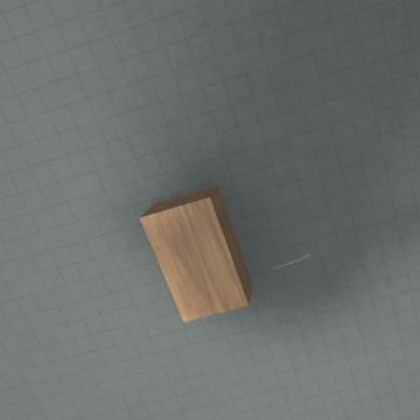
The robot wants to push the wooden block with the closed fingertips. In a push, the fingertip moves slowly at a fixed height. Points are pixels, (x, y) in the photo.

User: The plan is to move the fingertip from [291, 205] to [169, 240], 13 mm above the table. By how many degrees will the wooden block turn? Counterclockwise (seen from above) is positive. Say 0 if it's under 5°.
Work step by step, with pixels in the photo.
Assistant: In the photo, it goes mostly left.
The center of mass is at [200, 254].
The push's line passes above the center of mass.
Pushing left, above the center of mass, turns it counterclockwise.
Answer: 48
